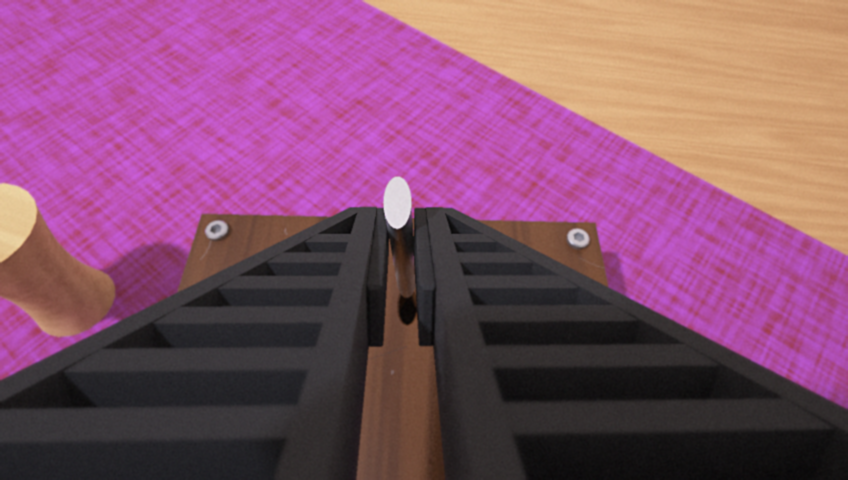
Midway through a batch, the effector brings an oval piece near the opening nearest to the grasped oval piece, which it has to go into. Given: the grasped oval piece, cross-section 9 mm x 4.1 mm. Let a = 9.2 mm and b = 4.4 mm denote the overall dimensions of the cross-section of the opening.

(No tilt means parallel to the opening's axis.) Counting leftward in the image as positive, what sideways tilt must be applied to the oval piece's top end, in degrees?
-2°
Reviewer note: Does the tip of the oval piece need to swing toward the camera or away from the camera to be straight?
The tip needs to swing 5° toward the camera.
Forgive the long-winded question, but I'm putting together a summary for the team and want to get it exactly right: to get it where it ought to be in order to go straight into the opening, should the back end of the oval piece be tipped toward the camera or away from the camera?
Away
